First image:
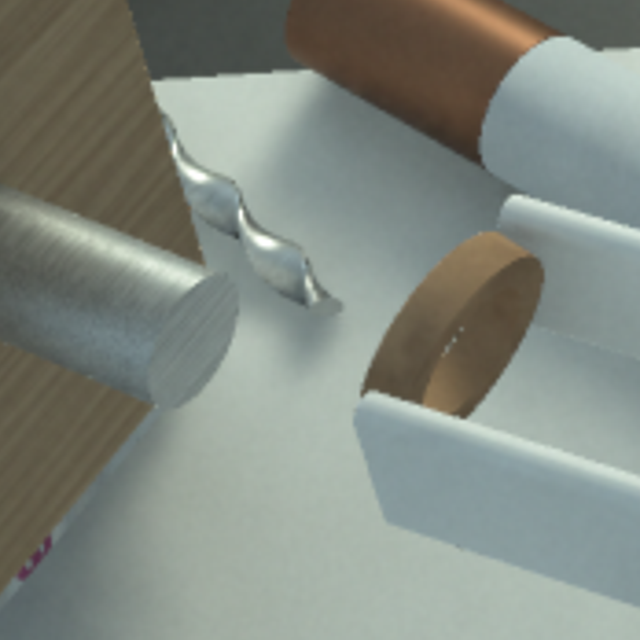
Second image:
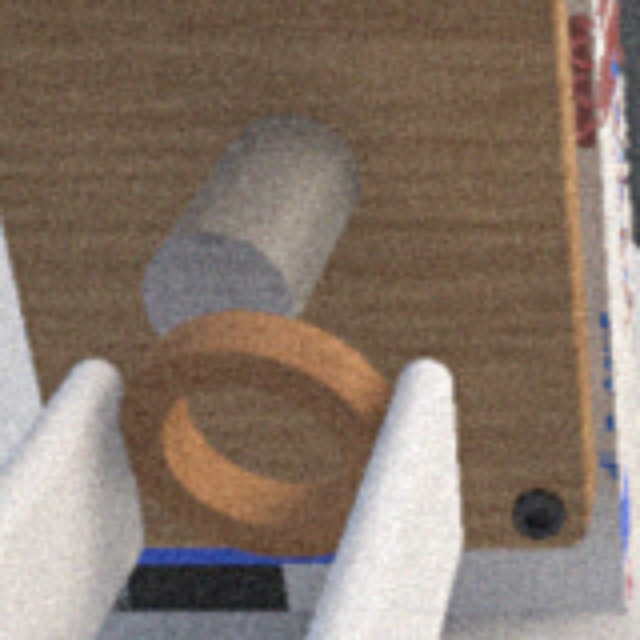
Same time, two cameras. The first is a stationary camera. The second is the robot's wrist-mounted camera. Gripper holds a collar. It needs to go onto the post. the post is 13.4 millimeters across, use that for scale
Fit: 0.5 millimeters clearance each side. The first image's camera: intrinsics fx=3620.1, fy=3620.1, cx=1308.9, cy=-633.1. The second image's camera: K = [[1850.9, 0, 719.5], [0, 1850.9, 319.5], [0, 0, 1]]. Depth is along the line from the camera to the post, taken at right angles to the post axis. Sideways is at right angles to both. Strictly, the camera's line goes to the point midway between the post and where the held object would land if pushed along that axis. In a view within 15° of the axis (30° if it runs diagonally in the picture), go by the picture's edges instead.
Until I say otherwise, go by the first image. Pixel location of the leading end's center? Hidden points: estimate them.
(432, 328)

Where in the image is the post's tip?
(194, 341)

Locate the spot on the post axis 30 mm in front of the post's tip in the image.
(455, 450)

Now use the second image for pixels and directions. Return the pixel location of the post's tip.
(218, 302)

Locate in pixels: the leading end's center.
(275, 416)

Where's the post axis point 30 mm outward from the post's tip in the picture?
(105, 490)

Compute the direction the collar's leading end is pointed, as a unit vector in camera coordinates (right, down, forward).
[0.14, -0.62, 0.77]

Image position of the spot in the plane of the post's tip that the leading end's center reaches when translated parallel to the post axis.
(333, 296)

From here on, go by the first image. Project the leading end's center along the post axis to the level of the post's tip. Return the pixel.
(259, 258)

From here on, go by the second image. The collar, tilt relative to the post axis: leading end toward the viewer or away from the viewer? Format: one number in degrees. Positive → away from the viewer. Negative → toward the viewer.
-11.9

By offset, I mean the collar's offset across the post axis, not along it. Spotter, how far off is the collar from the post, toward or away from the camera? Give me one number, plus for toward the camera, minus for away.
+6 mm
